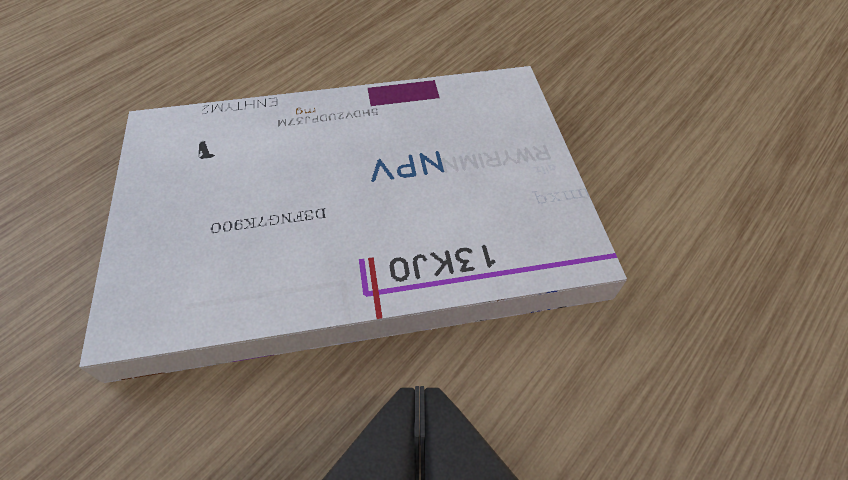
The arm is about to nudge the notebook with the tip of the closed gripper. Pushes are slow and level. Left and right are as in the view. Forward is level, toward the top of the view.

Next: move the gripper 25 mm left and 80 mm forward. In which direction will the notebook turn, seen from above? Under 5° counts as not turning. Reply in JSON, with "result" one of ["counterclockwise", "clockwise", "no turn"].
{"result": "no turn"}

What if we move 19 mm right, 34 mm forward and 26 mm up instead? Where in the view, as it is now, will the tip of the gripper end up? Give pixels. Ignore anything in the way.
[495, 249]
